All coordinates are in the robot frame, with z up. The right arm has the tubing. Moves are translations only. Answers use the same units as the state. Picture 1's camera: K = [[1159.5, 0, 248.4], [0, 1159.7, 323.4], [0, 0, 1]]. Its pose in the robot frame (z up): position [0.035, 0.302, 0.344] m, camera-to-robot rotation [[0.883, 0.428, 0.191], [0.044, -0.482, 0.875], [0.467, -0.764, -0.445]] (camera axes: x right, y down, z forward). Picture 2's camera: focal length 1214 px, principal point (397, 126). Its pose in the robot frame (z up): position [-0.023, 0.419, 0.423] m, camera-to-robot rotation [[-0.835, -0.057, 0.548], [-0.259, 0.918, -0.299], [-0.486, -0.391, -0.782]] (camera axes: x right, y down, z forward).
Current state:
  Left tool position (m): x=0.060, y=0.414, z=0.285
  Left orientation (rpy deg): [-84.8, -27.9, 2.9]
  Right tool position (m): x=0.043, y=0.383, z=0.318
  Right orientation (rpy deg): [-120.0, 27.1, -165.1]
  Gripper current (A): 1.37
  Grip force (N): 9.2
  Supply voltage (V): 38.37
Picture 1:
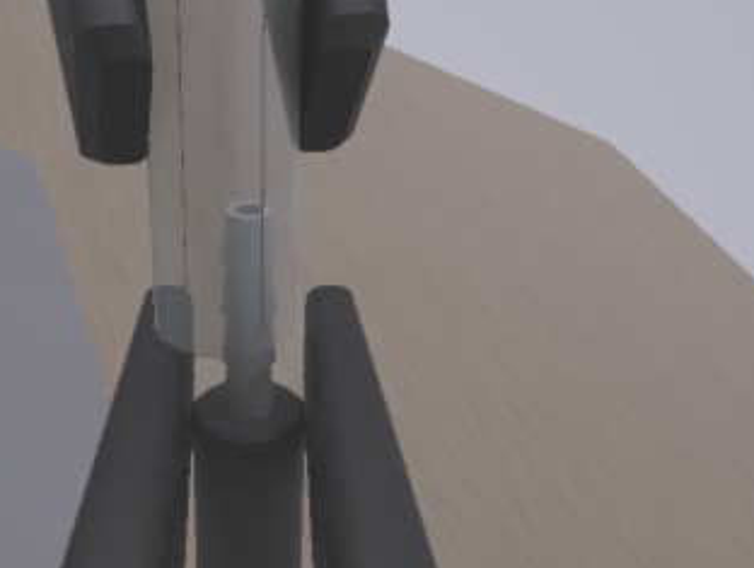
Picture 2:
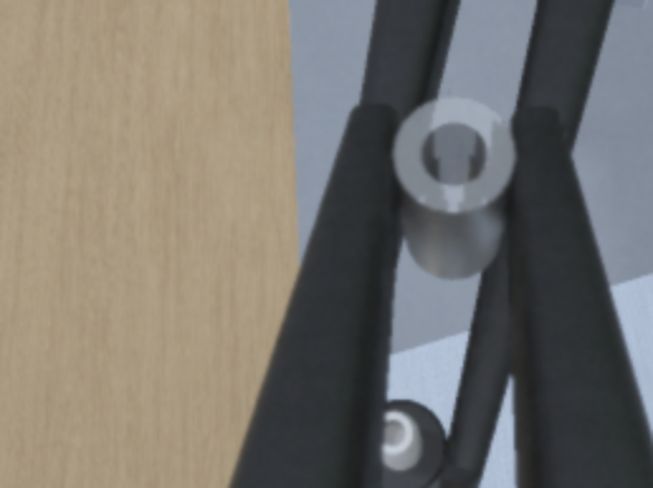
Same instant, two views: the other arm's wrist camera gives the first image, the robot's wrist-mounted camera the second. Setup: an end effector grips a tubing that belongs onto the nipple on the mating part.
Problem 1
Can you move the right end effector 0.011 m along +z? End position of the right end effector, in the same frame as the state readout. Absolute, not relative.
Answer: x=0.043, y=0.383, z=0.329
